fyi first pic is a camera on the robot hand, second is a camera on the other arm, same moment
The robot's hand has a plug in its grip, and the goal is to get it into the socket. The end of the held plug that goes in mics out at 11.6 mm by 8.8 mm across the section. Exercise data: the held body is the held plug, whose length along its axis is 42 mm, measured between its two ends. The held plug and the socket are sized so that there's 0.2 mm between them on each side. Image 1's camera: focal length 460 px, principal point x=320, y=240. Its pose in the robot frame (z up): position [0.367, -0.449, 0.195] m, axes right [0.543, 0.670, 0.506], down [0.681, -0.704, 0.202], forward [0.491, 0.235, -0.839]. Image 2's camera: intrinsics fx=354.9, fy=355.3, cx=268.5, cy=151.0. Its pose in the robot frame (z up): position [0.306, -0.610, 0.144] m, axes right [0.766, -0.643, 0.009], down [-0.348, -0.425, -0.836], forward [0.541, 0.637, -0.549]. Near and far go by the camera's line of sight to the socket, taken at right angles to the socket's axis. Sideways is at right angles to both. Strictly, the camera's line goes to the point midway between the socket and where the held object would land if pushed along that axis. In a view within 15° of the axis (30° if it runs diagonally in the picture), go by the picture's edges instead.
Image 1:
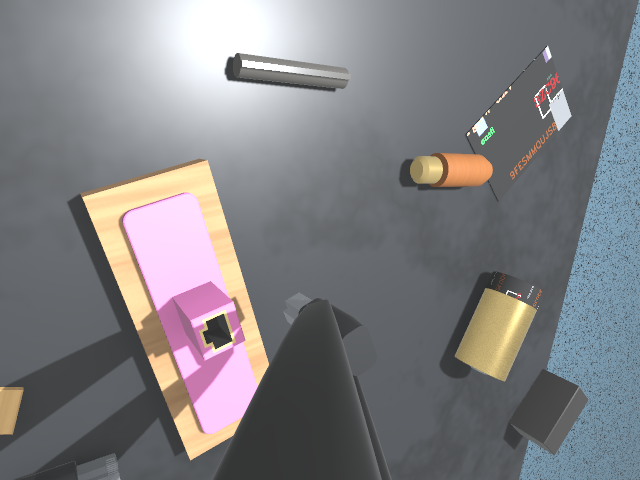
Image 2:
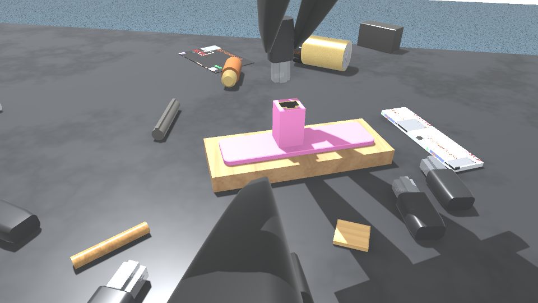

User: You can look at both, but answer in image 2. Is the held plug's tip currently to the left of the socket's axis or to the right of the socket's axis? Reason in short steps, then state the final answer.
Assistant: Tip at x=280, y=80, socket at x=288, y=104
Gap along the axis ≈ 4.7 mm
Pushed straight in, it lands at x=280, y=86
Its miss has a component of 9.3 px left
Scale that way ≈ 1.46 px/mm
Offset = 9.3 / 1.46 = 6.4 mm
Answer: Left
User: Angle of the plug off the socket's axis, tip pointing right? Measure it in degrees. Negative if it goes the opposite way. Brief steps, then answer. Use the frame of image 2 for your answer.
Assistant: Tip at x=280, y=80
30 mm back along its center line: x=280, y=37
If it were straight, that would be at x=281, y=37
The difference has a component of 1.1 px left
At about 1.51 px/mm, that's 1.1 / 1.51 = 0.7 mm
Its rear end leans asin(0.7 / 30) = 1° that way, so its tip points right
Answer: +1
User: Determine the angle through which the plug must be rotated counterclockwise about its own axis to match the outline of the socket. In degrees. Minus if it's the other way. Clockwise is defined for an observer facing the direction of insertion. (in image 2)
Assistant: -7
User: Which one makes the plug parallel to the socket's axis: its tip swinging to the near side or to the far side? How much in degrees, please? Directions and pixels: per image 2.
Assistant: 1° to the near side
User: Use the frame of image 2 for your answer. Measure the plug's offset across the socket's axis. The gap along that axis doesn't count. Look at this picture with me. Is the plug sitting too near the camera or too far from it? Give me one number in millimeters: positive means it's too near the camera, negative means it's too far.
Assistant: -29.0 mm
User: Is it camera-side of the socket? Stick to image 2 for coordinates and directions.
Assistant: No.
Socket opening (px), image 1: x=219, y=331
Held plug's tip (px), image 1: x=297, y=308
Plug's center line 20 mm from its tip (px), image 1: x=323, y=326
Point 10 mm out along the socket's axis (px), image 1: x=228, y=342
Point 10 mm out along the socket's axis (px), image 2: x=289, y=89
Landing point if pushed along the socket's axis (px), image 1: x=291, y=305
